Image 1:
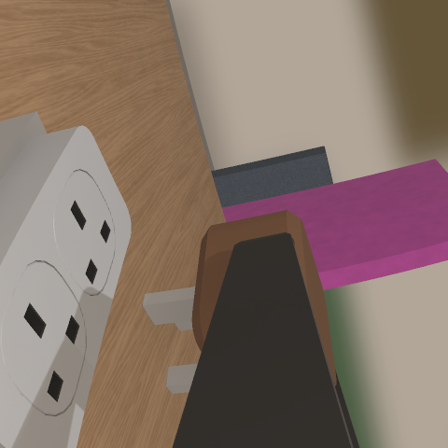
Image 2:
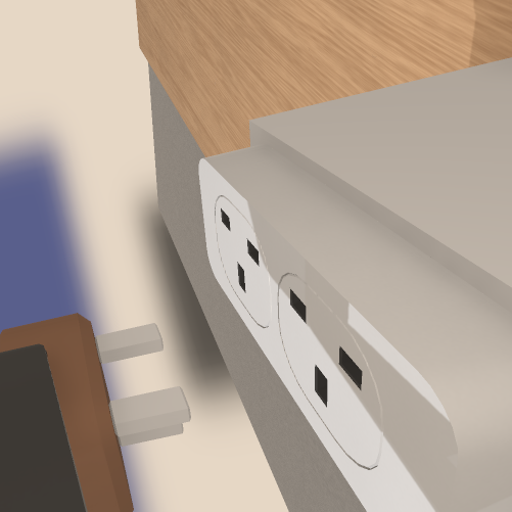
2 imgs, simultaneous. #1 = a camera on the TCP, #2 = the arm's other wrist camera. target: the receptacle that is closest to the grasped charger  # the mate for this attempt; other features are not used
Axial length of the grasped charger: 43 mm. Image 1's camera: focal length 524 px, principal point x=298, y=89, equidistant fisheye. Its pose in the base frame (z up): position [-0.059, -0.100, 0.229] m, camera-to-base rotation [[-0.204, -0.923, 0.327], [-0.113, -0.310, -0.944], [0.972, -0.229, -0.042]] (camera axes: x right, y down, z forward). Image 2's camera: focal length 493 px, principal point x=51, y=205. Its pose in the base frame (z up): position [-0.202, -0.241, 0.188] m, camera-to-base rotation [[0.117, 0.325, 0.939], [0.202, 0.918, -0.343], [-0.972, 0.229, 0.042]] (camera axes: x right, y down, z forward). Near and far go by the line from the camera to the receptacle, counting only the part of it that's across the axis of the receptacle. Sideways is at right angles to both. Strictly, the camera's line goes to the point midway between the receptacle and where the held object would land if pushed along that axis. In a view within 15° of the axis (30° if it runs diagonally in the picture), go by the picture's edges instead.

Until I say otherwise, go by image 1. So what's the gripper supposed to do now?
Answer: It's lined up and straight, so push it straight in.
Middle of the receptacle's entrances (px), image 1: x=48, y=337
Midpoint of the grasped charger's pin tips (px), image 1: x=159, y=327
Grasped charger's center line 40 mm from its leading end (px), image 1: x=307, y=304
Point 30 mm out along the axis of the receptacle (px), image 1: x=139, y=329
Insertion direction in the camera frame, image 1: [-0.97, 0.23, 0.04]
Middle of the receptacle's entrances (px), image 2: x=321, y=363
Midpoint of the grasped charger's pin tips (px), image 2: x=176, y=394
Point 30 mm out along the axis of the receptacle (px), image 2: x=200, y=389
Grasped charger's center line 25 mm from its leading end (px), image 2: x=78, y=416
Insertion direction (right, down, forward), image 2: [0.97, -0.23, -0.04]
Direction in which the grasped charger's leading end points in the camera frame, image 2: [0.97, -0.23, -0.04]
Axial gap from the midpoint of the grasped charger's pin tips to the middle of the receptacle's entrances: 0.036 m
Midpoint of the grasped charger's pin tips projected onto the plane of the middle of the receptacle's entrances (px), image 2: x=321, y=363
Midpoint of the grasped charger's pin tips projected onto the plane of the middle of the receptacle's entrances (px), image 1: x=48, y=337
